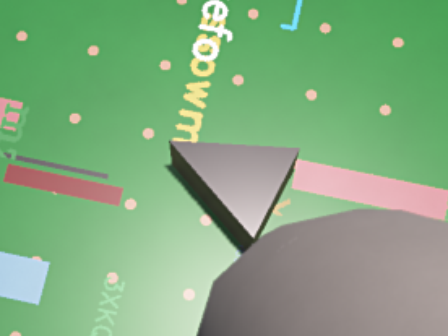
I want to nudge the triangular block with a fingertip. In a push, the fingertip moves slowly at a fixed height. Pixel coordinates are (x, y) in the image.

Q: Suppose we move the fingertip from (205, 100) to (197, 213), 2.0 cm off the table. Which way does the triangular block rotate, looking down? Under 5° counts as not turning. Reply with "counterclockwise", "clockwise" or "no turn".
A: counterclockwise
